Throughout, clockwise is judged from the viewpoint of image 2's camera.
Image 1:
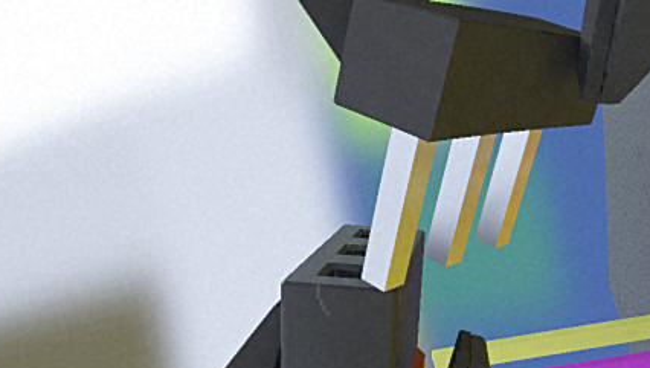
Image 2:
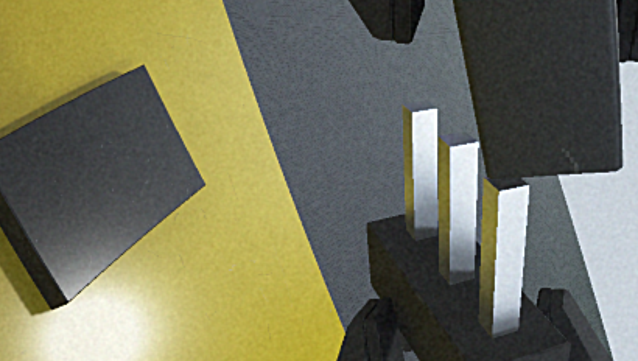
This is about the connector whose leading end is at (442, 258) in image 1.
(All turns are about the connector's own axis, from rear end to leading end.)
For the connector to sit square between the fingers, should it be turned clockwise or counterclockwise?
Clockwise

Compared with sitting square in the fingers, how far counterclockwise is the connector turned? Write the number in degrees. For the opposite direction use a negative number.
+32.7
